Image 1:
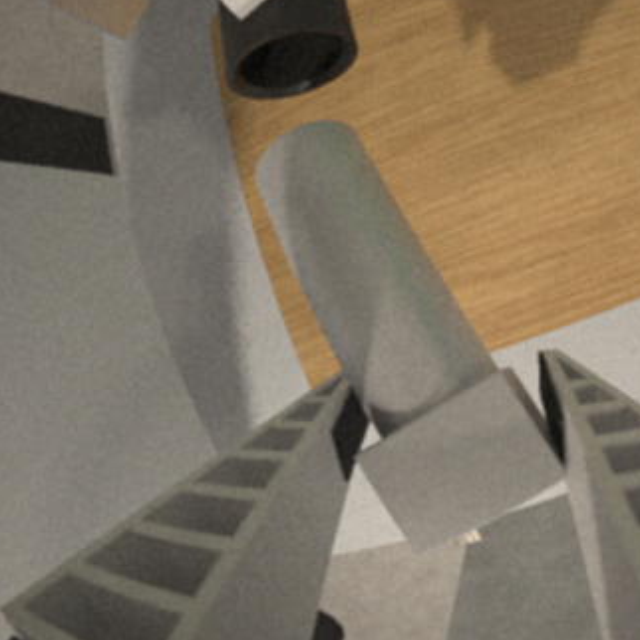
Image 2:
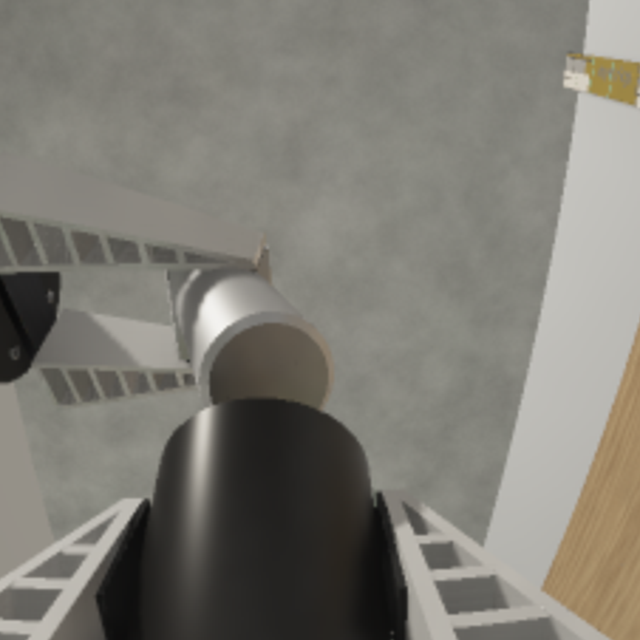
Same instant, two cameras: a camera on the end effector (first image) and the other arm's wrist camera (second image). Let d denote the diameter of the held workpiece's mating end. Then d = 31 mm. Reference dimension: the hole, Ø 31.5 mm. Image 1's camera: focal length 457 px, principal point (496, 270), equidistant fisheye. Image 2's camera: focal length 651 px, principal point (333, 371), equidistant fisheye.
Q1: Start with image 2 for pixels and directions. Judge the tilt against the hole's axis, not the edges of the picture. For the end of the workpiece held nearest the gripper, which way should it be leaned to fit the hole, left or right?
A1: right

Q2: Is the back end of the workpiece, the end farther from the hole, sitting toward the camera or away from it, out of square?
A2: Away from it

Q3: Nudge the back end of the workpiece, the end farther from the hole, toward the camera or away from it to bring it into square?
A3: Toward the camera

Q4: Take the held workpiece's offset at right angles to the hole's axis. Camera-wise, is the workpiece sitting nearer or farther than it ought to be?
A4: nearer

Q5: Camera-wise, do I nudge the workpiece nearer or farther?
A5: farther
